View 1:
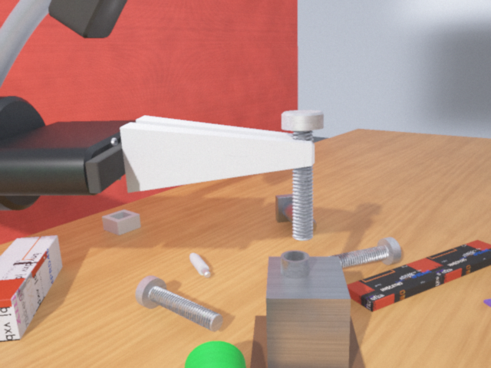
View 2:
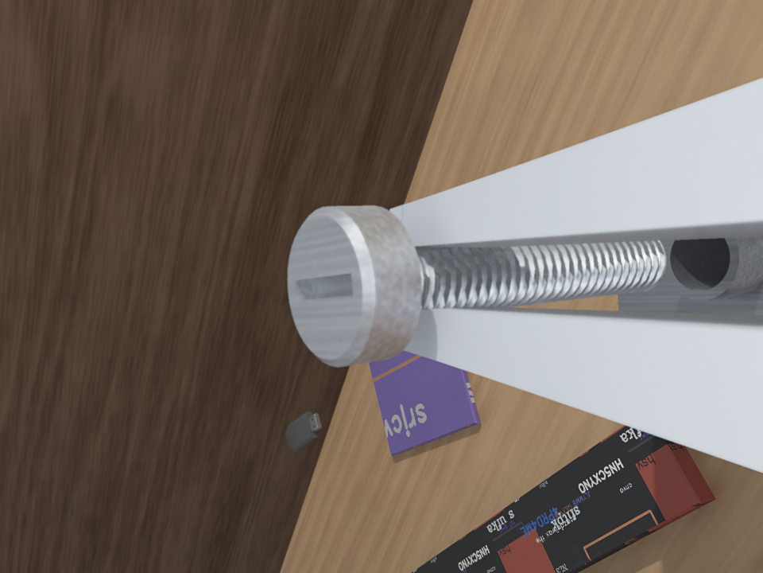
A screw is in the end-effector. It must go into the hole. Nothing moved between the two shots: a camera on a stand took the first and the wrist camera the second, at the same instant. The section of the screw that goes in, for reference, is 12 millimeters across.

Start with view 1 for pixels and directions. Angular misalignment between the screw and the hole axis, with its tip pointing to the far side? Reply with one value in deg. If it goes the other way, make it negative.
-2
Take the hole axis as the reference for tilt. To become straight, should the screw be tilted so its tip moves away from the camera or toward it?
It should be tilted so its tip moves away from the camera.
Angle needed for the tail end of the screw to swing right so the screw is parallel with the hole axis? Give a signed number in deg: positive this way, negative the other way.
0
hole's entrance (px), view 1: [295, 256]
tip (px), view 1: [302, 237]
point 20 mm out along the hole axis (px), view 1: [294, 224]
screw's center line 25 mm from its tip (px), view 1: [302, 195]
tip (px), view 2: [642, 260]
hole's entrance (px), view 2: [699, 257]
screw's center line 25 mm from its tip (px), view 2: [553, 268]
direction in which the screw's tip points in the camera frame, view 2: [0.82, -0.07, 0.57]
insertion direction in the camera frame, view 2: [0.82, -0.03, 0.57]
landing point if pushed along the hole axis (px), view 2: [678, 259]
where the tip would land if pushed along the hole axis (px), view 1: [302, 256]
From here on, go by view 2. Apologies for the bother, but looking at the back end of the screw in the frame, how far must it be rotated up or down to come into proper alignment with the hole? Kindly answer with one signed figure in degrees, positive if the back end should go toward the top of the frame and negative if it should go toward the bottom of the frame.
+2°
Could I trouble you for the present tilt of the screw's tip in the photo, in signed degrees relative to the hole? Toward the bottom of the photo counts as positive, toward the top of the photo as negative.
-2°
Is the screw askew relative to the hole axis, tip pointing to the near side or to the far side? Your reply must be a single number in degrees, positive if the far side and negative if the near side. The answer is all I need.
0
